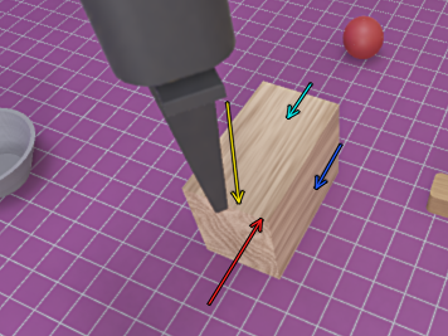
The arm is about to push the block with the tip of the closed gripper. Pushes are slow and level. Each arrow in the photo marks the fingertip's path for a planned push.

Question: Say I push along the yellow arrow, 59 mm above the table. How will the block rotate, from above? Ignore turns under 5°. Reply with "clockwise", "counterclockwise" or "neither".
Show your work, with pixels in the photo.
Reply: The push goes from [227, 102] to [238, 202].
In the photo, it goes mostly down.
The center of mass is at [271, 179]. Projected to the push's height, it's at [268, 162].
The push's line passes left of the center of mass.
Pushing down, left of the center of mass, turns it counterclockwise.
Answer: counterclockwise
